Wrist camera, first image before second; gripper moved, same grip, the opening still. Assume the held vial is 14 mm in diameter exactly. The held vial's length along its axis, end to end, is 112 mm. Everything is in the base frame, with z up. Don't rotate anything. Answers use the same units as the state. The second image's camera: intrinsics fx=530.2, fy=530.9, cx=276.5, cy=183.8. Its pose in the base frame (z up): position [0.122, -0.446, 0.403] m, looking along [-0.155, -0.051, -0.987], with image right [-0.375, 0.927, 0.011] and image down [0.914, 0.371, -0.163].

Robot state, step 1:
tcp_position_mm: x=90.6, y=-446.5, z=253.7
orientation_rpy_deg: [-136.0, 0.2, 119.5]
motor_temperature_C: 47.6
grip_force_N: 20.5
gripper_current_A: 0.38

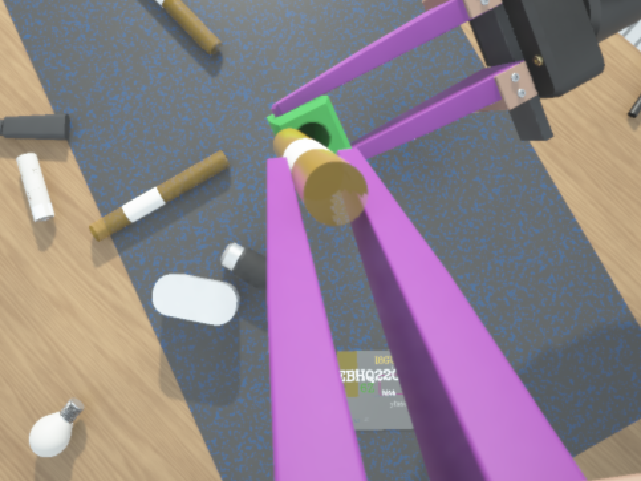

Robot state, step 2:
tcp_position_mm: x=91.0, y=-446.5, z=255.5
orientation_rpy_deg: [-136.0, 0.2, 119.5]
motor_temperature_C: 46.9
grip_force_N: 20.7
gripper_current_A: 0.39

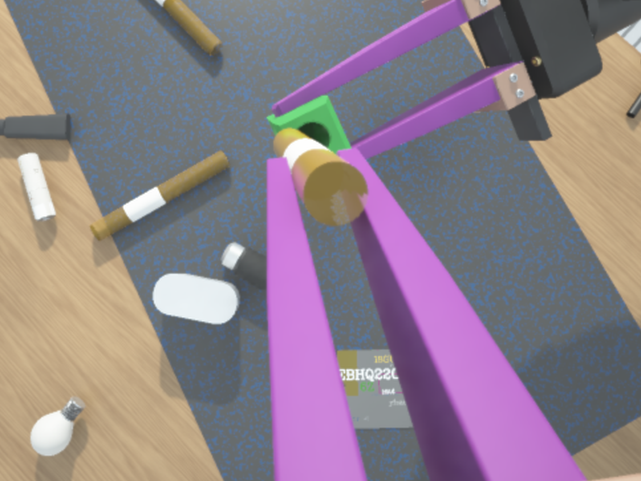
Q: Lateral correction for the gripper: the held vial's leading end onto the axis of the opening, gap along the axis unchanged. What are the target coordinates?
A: x=85.6, y=-437.8, z=255.5

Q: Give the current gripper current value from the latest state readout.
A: 0.39 A
